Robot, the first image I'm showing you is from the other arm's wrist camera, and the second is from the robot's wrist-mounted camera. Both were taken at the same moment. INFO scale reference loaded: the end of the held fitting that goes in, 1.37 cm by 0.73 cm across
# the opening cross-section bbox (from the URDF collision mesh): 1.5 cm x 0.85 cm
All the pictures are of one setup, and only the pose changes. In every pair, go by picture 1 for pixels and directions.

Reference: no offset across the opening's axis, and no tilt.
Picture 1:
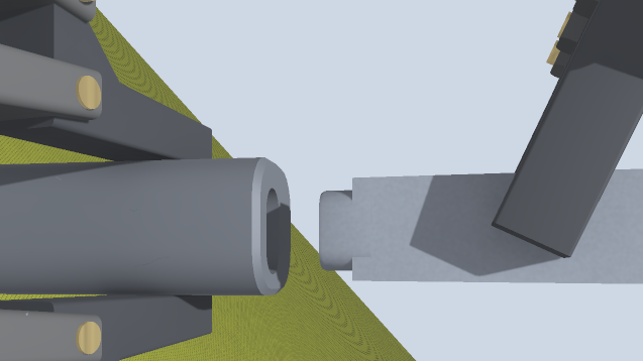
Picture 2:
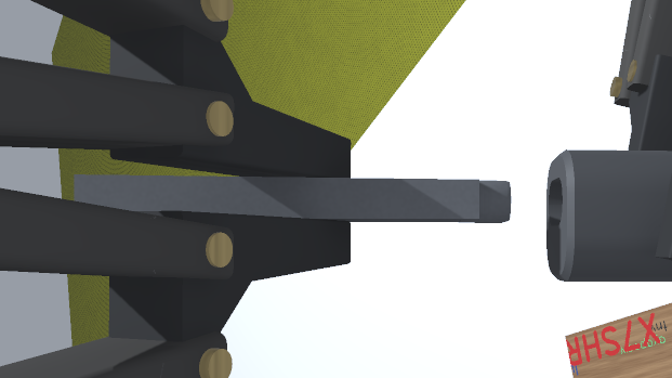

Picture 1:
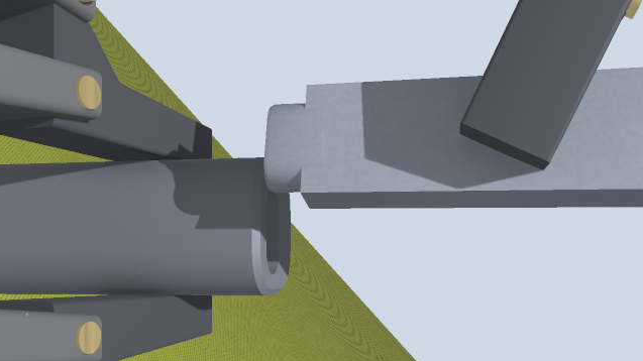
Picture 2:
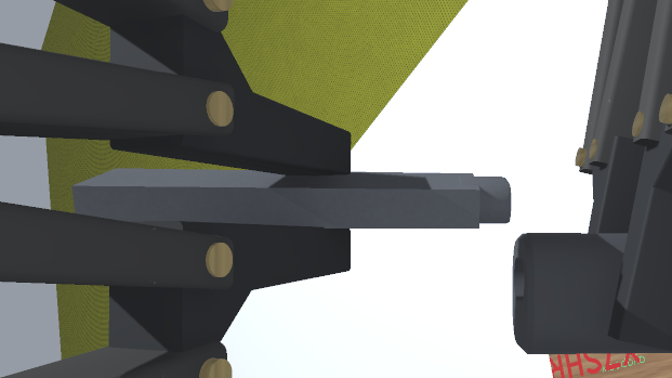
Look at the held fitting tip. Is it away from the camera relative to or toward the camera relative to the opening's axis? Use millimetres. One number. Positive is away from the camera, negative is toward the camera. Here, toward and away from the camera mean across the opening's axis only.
-13.5

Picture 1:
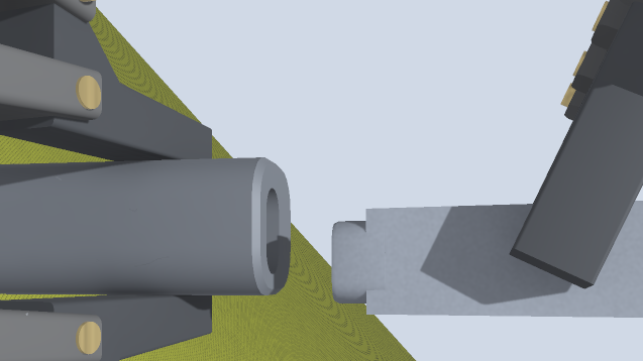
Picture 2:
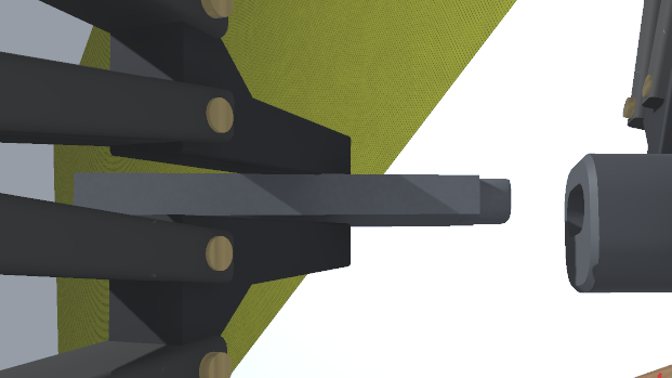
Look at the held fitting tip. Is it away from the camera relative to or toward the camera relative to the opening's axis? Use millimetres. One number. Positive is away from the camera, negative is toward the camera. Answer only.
-2.7

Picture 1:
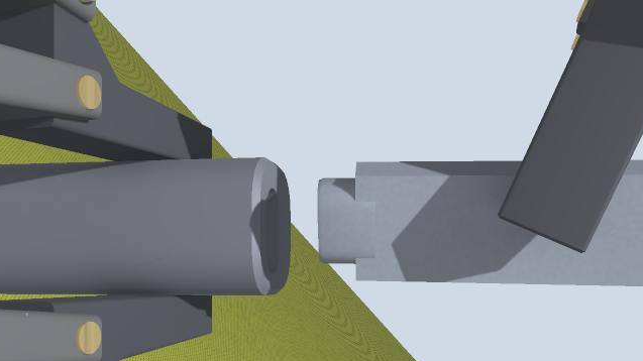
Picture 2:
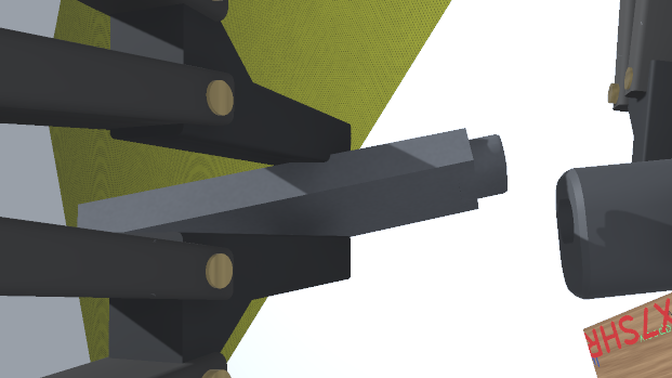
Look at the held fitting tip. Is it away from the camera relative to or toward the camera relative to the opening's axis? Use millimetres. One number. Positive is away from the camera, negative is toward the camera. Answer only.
-11.3
